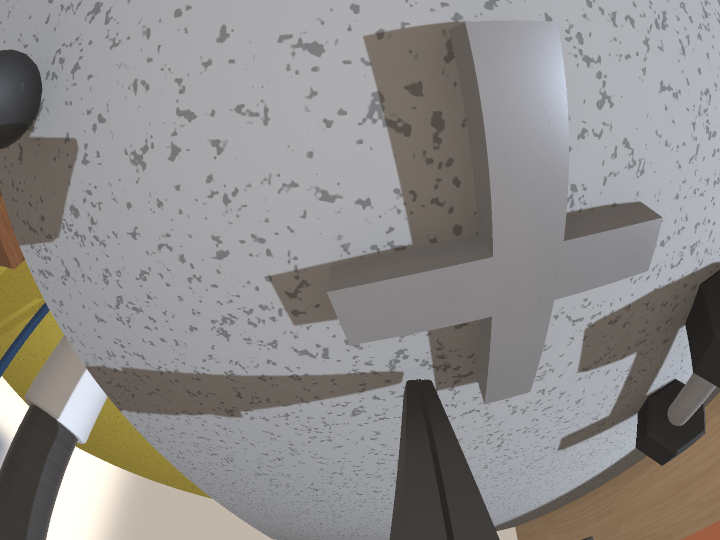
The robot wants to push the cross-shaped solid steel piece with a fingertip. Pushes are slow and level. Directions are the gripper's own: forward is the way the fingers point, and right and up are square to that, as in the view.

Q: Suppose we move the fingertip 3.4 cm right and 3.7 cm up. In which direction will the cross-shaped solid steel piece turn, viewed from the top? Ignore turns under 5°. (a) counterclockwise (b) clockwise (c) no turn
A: a

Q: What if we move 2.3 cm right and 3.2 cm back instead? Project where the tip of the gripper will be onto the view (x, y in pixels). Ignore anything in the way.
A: (484, 449)

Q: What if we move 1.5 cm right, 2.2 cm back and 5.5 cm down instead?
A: (432, 471)
